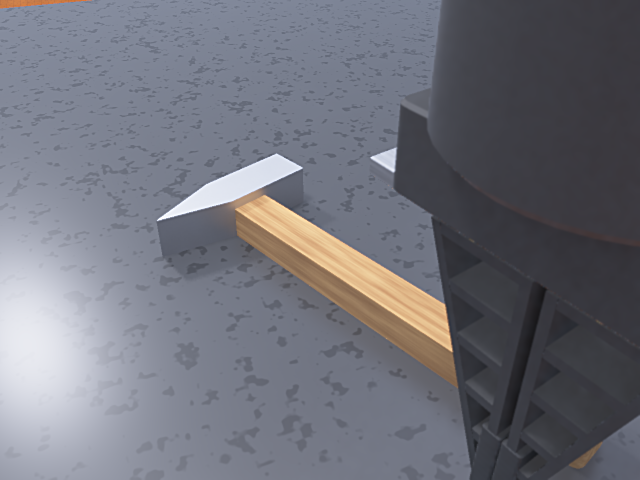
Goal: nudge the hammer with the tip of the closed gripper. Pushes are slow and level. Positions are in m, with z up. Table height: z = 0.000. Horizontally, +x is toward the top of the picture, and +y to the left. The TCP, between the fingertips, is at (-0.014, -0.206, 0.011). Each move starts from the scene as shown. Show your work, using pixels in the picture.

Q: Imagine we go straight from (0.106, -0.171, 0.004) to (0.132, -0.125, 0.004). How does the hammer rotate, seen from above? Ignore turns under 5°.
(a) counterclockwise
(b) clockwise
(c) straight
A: Center of mass: (258, 211)
Path: (367, 258) to (273, 226)
The line of the push goes through the center of mass.
The fingertip meets that side 73° from head-on, so it slides along it, and the force ends up left of the center of mass.
That turns it clockwise.
Answer: b

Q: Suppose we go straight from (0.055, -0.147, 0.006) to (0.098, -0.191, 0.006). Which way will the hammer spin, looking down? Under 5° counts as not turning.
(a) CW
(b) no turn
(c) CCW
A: Center of mass: (258, 211)
Path: (316, 333) to (414, 267)
Looking along the push, its line passes 0.080 m right of the center of mass.
Pushing on the right turns it counterclockwise.
Answer: c
